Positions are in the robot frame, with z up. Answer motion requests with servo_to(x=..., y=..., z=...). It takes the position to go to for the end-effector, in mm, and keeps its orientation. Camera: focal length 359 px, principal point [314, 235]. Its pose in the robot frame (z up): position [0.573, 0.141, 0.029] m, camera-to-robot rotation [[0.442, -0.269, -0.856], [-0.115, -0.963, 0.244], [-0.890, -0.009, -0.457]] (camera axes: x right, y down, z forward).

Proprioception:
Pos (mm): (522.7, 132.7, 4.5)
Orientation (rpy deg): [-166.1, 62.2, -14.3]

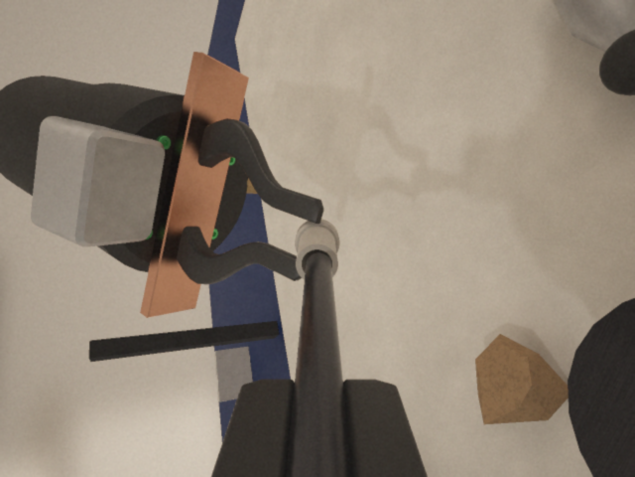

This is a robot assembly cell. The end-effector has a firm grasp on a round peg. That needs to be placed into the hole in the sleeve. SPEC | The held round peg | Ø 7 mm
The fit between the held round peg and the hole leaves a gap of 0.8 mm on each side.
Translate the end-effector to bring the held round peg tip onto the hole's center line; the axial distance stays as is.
servo_to(x=522.4, y=132.6, z=4.9)
